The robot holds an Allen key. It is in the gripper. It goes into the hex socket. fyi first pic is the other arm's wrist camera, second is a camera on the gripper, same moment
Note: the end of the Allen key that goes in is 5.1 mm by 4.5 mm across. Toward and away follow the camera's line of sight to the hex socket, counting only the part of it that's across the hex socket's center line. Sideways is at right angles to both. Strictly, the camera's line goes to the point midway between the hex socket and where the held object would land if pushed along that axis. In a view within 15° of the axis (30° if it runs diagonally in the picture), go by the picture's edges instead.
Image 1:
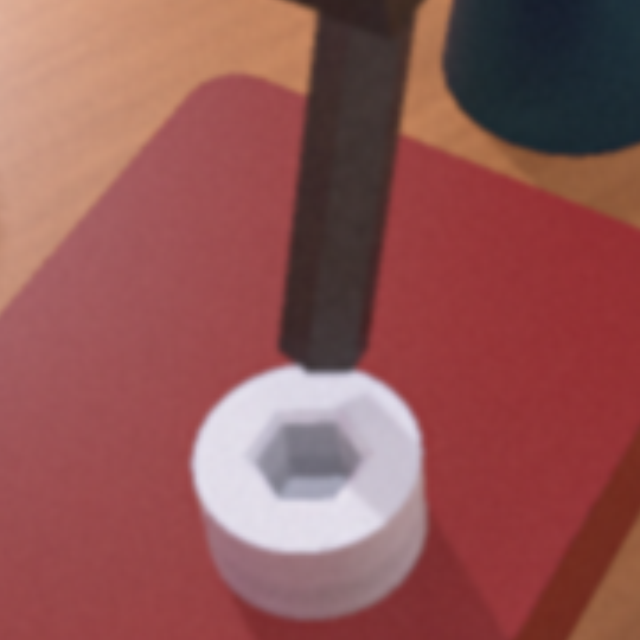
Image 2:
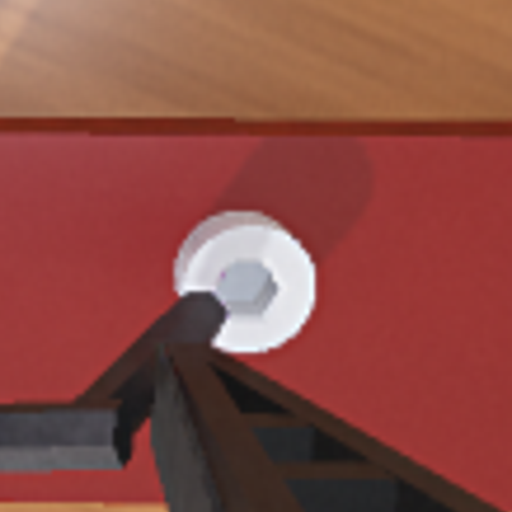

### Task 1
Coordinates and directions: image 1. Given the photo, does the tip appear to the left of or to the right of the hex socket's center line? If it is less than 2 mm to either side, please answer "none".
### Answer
none

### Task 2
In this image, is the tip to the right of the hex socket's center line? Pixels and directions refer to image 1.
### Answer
yes

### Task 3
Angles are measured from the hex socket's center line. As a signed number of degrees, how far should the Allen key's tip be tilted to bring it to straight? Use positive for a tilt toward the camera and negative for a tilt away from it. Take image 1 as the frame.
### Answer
-16.8°

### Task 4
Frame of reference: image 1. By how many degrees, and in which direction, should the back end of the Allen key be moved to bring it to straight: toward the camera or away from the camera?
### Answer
16.8°, toward the camera

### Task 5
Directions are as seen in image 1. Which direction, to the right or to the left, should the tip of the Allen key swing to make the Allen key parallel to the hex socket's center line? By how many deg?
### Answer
right, 11.8°

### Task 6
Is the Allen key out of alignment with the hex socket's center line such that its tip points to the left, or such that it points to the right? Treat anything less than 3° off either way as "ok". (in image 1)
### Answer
left

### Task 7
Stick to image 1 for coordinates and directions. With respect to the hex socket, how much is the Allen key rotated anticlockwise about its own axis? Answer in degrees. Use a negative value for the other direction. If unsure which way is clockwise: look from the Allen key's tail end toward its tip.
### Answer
9.9

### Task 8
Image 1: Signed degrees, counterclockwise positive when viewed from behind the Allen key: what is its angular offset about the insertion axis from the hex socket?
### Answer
+9.9

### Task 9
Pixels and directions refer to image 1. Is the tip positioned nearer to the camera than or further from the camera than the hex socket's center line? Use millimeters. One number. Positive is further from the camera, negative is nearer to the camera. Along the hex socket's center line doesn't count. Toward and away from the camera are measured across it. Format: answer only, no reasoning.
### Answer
5

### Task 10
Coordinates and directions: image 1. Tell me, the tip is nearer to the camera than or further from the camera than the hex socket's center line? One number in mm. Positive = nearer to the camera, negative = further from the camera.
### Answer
-5
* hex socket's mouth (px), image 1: (308, 455)
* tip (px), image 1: (322, 354)
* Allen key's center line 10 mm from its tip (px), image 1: (342, 201)
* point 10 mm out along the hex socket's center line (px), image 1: (292, 346)
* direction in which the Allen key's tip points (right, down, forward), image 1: [-0.19, 0.81, 0.55]
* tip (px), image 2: (202, 313)
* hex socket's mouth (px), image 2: (249, 289)
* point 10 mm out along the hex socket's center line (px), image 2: (267, 318)
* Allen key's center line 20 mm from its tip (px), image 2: (145, 374)
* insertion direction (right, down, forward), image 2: [0.06, -0.30, 0.95]
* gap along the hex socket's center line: 3 mm
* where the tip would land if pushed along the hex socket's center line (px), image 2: (198, 305)
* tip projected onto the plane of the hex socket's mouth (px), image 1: (325, 384)
